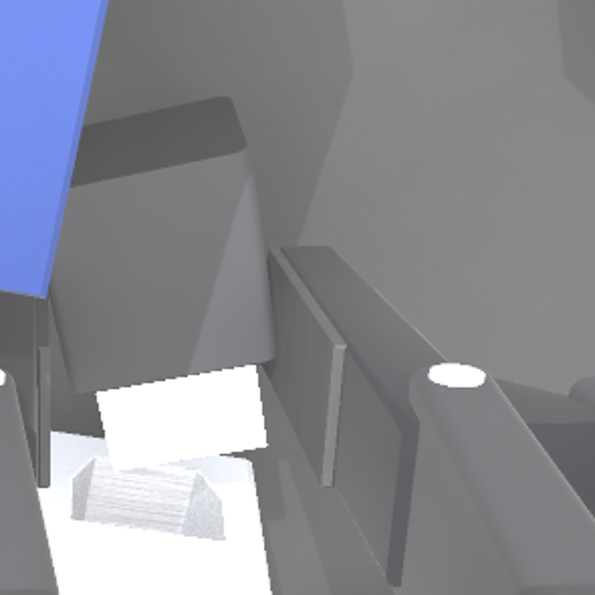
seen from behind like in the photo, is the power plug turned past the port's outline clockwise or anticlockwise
anticlockwise
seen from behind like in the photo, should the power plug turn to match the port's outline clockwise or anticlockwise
clockwise
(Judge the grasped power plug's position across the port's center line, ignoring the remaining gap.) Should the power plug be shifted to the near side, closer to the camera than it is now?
Yes
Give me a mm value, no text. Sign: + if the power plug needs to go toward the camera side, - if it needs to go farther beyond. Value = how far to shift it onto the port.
4
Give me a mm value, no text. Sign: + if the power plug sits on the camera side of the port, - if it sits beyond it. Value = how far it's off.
-4
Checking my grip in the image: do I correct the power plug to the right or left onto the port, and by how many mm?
Left, 3 mm
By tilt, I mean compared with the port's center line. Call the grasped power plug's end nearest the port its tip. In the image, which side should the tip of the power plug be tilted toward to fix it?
Left
